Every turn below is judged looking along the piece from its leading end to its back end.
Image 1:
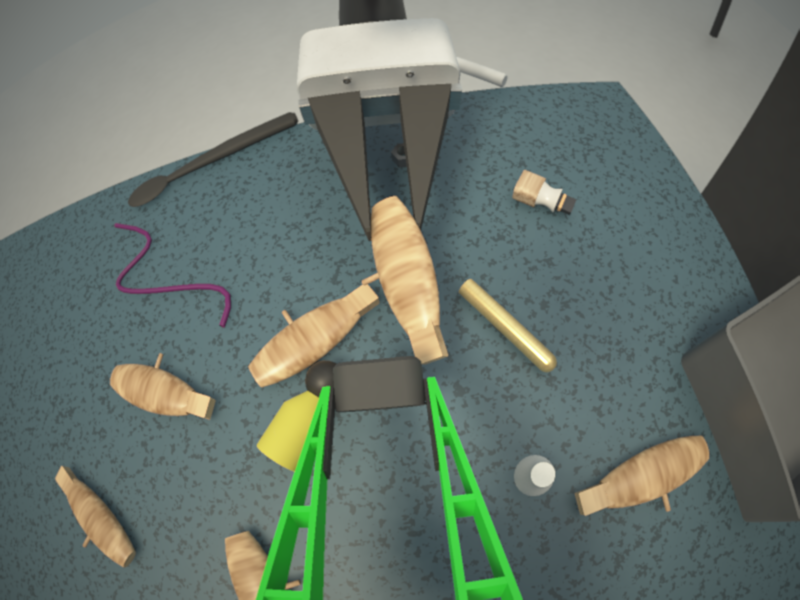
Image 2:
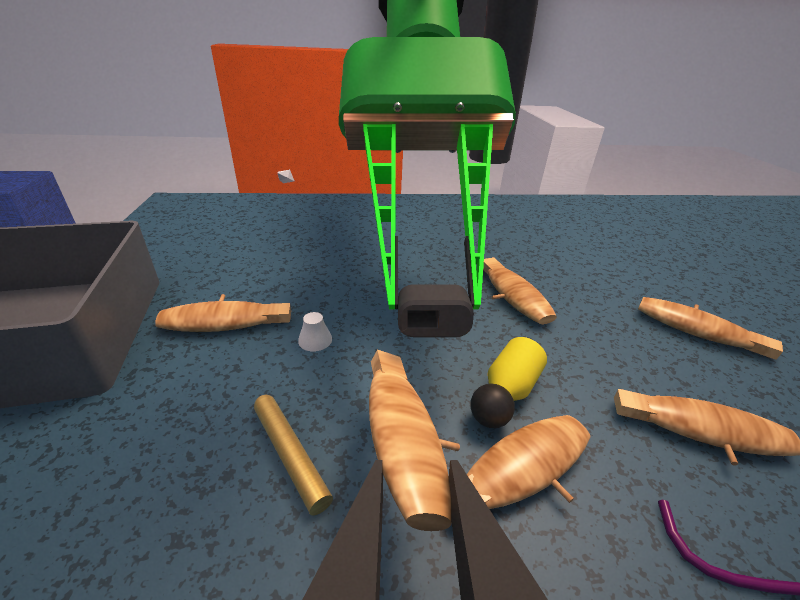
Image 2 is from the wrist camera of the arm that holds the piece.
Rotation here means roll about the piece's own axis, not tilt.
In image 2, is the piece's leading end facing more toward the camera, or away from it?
away
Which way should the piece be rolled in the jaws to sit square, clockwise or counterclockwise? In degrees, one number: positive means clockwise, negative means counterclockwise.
+27.4
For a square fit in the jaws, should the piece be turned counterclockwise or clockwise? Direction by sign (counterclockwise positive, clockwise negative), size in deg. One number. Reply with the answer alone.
-27.4
